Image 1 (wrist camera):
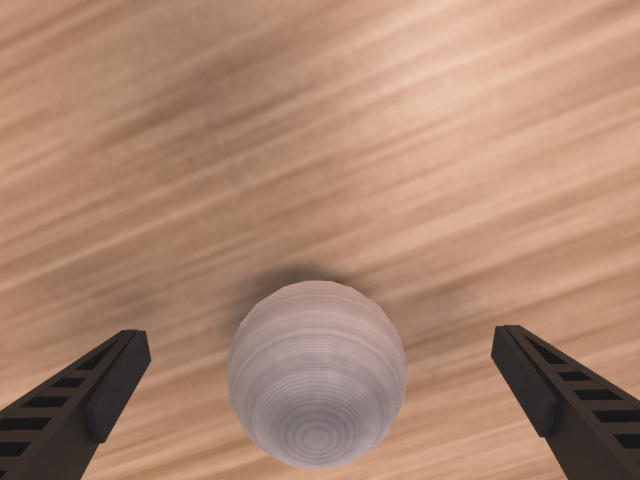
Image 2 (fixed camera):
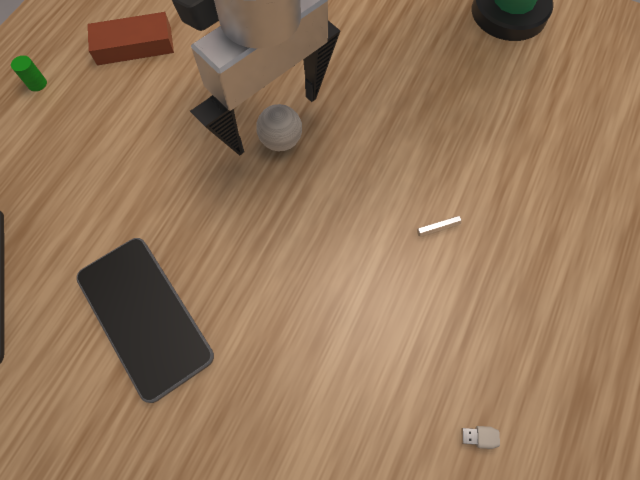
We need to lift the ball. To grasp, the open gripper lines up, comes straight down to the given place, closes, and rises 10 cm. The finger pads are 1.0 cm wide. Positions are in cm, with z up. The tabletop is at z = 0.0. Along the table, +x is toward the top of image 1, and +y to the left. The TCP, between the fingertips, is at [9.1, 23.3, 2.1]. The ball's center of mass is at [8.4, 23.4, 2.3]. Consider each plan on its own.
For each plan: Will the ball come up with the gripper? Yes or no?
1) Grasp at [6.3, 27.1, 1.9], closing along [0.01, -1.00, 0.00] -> No
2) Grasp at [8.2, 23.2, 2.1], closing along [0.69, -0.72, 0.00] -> Yes
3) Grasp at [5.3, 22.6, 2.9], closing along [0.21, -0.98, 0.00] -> No
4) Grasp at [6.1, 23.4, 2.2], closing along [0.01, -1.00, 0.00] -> No
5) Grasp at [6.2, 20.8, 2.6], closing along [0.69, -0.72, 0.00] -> No
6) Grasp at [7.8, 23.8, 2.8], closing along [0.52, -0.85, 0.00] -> Yes
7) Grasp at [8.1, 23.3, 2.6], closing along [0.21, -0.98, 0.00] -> Yes
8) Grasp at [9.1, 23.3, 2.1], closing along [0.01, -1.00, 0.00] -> Yes
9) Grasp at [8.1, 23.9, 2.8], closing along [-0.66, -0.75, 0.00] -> Yes
